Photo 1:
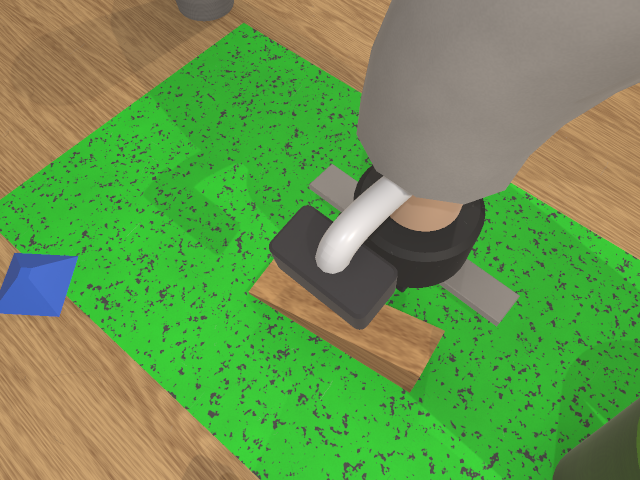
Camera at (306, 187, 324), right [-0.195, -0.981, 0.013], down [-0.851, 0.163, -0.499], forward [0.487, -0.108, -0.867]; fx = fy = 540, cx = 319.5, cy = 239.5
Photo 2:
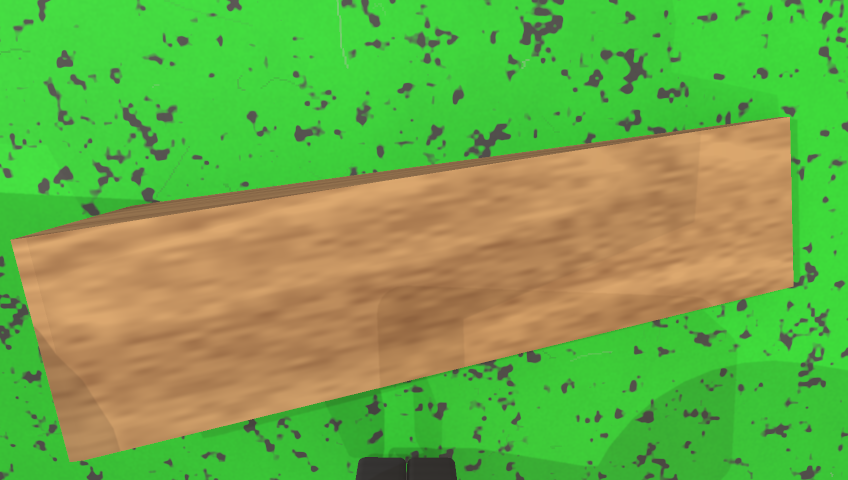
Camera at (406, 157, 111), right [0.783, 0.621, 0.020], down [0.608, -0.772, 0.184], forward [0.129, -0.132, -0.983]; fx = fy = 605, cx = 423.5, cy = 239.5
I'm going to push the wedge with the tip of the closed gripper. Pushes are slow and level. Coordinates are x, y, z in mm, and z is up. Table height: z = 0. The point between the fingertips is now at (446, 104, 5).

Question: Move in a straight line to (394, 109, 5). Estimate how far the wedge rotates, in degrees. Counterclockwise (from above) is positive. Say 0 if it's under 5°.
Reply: -17

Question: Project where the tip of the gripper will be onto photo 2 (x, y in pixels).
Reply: (199, 298)
